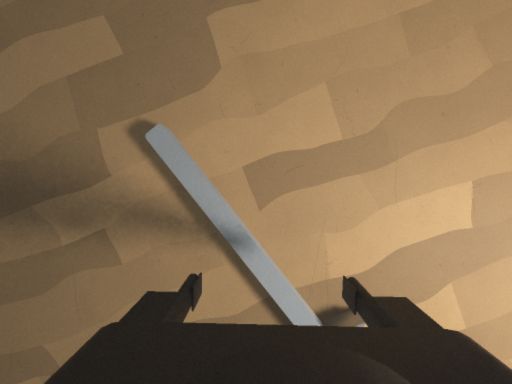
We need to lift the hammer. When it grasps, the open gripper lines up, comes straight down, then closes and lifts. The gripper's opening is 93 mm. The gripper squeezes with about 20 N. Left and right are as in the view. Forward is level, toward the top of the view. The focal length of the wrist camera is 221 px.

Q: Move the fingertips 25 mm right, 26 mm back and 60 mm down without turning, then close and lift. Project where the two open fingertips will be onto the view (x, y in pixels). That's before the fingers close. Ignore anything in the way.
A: (244, 278) and (343, 280)

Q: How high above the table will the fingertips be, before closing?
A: 5 mm

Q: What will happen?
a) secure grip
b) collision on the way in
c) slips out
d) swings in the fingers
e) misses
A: a

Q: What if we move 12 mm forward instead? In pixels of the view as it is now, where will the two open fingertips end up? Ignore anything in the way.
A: (201, 265) and (342, 268)

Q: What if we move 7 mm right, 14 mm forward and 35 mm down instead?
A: (221, 245) and (335, 247)

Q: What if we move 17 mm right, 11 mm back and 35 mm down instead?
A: (233, 275) and (346, 277)

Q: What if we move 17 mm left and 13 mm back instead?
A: (177, 301) and (316, 304)
